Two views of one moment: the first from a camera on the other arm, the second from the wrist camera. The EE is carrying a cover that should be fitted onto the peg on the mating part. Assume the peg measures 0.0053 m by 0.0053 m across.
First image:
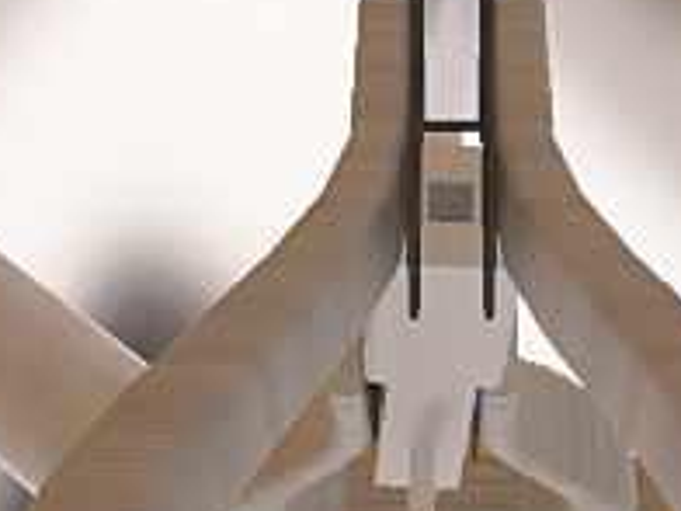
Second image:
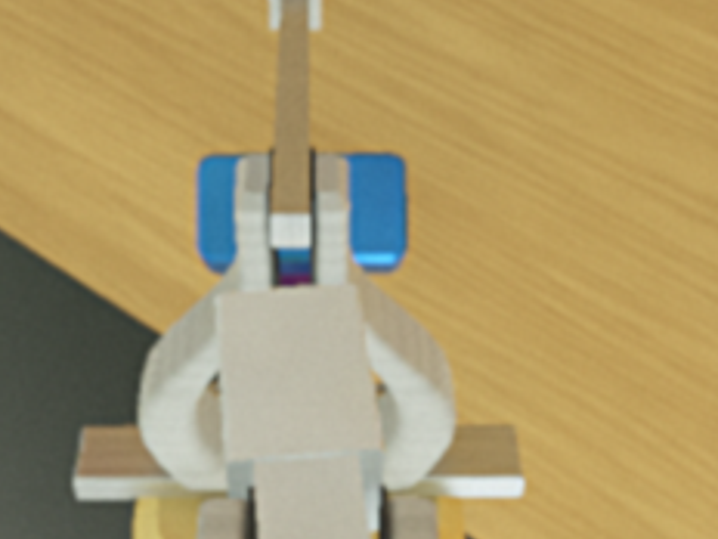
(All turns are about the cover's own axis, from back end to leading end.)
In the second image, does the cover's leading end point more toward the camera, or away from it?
Away

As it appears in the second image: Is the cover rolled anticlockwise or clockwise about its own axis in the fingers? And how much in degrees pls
0 deg

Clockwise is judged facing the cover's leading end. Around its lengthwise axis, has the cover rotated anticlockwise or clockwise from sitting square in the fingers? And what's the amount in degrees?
0 deg

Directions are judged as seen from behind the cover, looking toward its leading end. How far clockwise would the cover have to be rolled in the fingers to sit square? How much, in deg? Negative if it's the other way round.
0

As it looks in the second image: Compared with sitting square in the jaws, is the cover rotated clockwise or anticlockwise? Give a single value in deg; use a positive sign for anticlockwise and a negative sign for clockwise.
0
